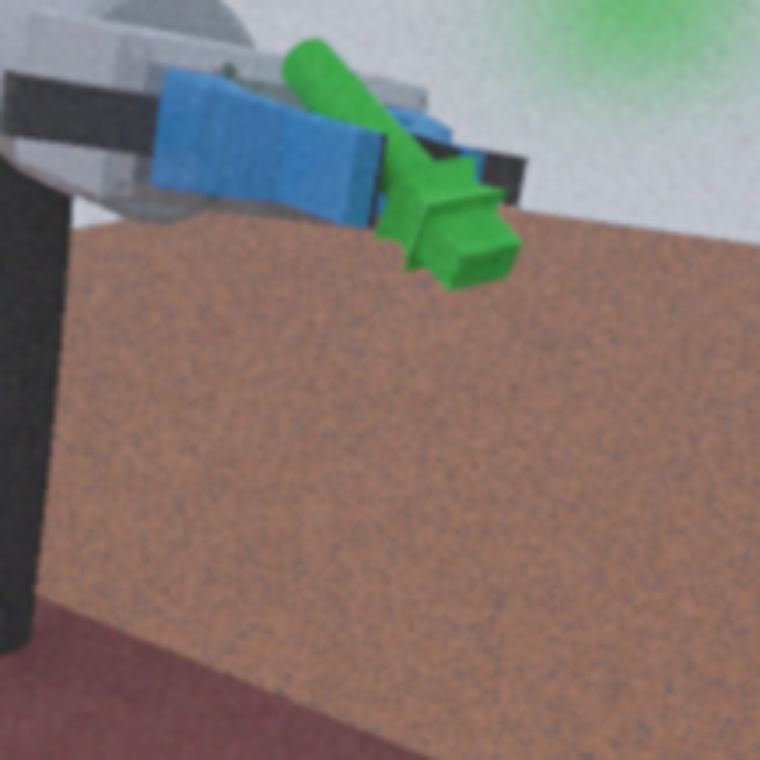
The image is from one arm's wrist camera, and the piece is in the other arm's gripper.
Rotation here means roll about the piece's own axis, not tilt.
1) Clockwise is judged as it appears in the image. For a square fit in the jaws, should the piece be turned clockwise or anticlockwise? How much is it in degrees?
10 deg clockwise

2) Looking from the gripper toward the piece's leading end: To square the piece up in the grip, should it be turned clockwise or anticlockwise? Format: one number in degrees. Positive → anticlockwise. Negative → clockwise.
+10
